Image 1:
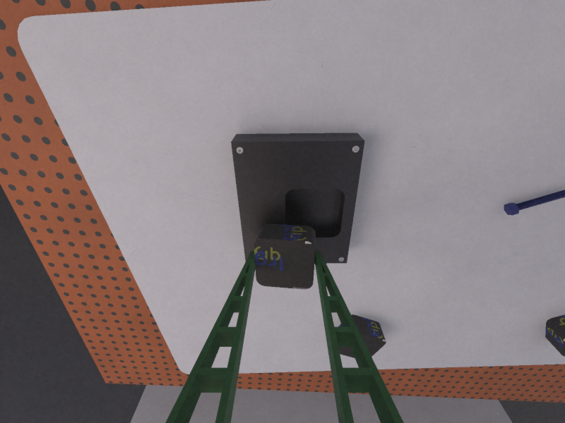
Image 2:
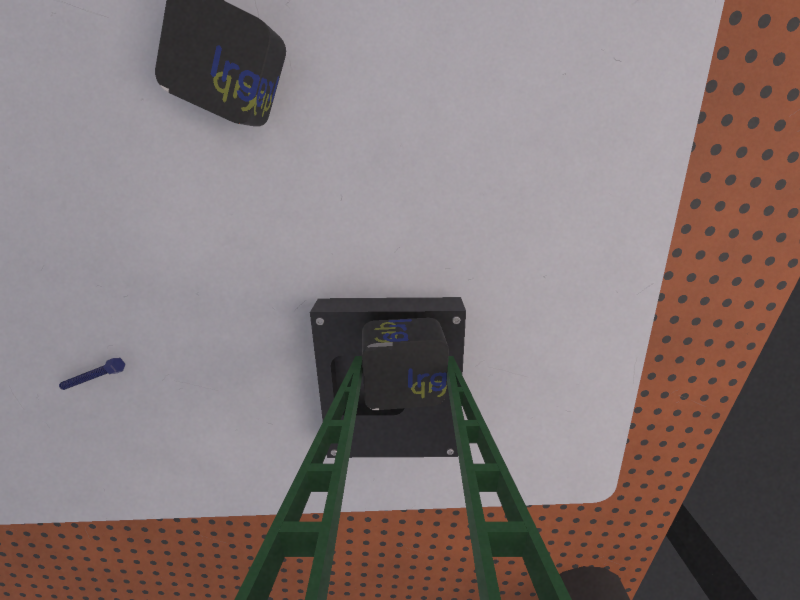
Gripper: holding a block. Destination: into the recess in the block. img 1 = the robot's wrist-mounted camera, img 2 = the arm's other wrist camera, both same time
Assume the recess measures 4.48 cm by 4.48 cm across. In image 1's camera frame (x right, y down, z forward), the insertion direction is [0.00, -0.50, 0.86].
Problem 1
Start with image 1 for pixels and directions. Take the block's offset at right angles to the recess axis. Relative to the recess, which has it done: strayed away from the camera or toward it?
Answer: away
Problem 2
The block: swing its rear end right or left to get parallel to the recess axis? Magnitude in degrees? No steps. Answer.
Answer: Right, 6°
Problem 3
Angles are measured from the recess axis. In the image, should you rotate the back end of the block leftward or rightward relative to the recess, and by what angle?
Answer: Rightward, 6°
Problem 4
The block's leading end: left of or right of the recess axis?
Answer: Left
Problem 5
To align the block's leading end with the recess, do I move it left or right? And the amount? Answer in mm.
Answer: Right, 23 mm
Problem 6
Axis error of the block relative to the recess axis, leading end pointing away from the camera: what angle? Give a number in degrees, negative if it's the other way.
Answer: 6
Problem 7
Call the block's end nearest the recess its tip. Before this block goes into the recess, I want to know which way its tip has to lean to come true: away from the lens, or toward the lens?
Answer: Toward the lens
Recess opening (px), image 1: x=313, y=214
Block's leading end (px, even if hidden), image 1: x=287, y=247
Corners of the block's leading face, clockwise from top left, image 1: x=260, y=223, x=315, y=226, x=312, y=270, x=262, y=267
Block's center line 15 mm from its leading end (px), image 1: x=285, y=259
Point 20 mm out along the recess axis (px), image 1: x=316, y=229
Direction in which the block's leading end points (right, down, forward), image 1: [0.11, -0.42, 0.90]
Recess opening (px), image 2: x=368, y=386
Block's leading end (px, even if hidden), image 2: x=401, y=351
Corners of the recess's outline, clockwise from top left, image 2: x=329, y=355, x=404, y=355, x=405, y=415, x=335, y=415
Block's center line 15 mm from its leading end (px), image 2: x=404, y=367
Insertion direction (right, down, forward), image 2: [0.00, -0.37, 0.93]
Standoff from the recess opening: 6 mm
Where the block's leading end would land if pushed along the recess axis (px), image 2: x=401, y=346
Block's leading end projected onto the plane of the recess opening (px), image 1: x=287, y=243
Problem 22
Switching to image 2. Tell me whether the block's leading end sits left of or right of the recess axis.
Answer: Right
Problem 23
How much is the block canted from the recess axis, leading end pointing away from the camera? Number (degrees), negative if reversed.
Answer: -5
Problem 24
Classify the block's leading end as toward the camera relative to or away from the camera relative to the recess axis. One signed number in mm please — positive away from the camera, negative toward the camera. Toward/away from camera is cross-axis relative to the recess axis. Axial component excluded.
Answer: -31
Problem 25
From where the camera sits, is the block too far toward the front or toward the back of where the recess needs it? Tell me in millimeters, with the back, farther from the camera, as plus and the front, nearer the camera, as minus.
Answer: -31 mm
